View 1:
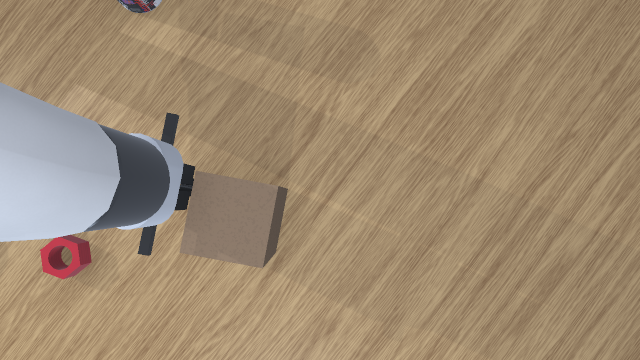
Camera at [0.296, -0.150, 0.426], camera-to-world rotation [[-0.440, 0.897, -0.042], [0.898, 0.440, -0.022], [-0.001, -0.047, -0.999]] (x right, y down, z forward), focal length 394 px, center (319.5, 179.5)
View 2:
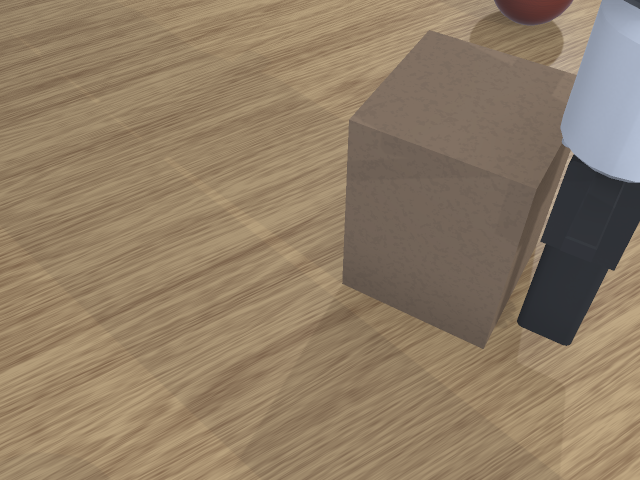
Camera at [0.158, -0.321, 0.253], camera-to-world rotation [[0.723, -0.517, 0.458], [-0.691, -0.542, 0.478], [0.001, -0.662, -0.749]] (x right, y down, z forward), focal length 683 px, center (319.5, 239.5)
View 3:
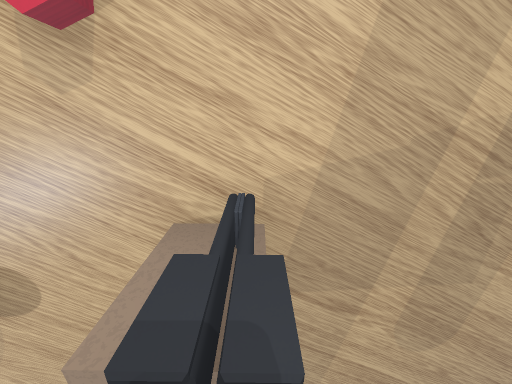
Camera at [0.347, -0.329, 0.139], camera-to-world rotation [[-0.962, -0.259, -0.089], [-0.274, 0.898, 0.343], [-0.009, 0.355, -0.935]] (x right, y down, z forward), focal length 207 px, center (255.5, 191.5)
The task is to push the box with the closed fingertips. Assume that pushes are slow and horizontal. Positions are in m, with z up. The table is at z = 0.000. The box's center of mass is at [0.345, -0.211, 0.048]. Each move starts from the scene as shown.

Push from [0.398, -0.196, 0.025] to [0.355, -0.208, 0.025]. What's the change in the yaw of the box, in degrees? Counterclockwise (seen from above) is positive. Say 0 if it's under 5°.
0

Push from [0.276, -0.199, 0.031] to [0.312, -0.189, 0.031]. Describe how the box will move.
It slides, and turns clockwise by about 20° (seen from above).

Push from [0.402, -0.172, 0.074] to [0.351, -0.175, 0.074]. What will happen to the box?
It slides, and turns counterclockwise by about 25° (seen from above).

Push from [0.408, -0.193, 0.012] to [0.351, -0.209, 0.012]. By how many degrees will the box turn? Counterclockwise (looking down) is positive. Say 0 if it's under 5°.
0

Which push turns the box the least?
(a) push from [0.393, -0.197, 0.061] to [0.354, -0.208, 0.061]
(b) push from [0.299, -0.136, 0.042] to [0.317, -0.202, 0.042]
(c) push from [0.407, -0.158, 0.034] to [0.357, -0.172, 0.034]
(a)
